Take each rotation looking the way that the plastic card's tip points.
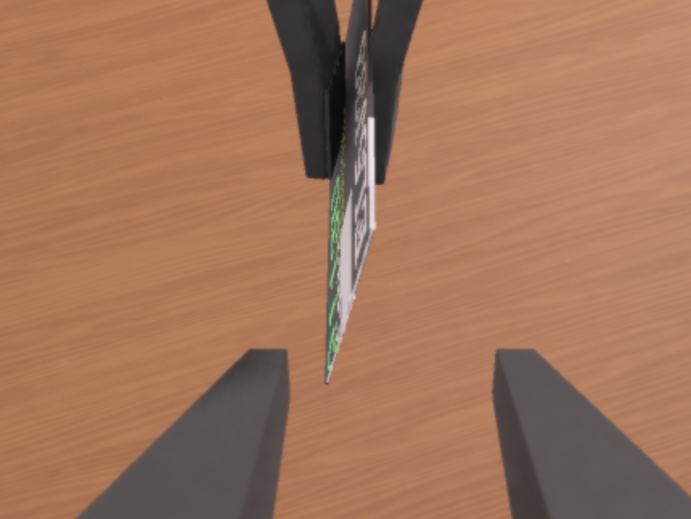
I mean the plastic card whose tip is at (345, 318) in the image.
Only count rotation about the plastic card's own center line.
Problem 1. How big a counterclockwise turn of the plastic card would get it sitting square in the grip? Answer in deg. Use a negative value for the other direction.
-11

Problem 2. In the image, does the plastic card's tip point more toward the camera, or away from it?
toward

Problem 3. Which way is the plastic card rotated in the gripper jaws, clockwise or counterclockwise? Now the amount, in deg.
counterclockwise, 11°
